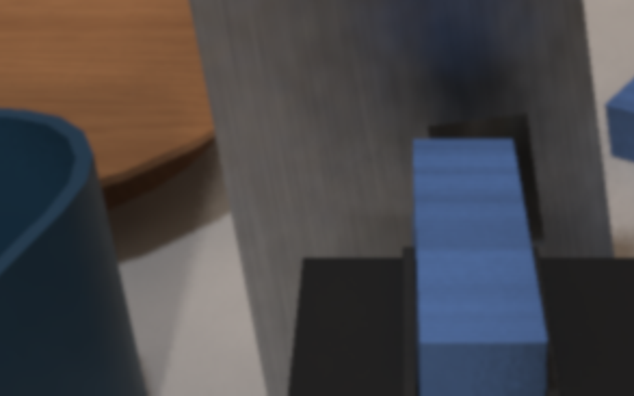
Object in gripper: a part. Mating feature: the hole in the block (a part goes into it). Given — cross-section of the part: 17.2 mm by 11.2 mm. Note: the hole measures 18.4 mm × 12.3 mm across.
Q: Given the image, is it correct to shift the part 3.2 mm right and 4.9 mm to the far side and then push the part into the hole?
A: No. Turn the part 8.3 degrees counterclockwise, as seen from its rear end. Then make that move, and slide it straight in.
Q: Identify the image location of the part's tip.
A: (461, 207)
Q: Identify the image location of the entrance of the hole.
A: (487, 186)
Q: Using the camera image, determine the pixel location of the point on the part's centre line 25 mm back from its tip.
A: (475, 356)
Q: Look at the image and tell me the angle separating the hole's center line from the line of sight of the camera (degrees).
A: 32.0 degrees
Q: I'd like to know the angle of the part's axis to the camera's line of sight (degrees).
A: 32.7 degrees
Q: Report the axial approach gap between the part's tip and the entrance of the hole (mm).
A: 11.7 mm
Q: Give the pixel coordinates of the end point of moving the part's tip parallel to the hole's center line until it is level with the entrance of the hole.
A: (458, 152)
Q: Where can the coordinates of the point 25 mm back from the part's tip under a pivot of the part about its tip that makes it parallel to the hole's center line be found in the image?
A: (471, 356)
